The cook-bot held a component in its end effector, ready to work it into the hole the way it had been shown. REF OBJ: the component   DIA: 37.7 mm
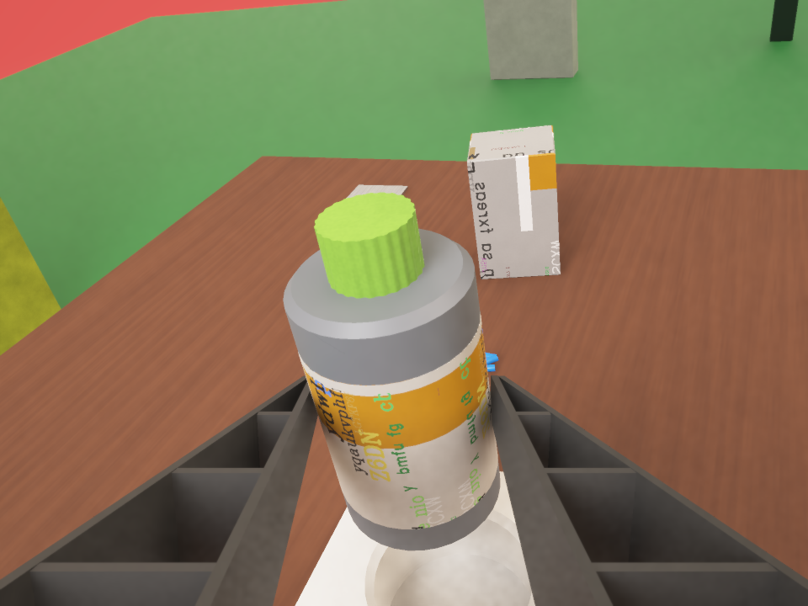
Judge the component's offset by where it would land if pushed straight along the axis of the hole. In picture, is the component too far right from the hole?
No
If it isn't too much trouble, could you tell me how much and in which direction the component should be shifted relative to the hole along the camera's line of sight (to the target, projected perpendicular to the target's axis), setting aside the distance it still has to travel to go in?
9.5 mm toward the camera
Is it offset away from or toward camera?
Away
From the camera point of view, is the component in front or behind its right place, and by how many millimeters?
Behind, 9.5 mm
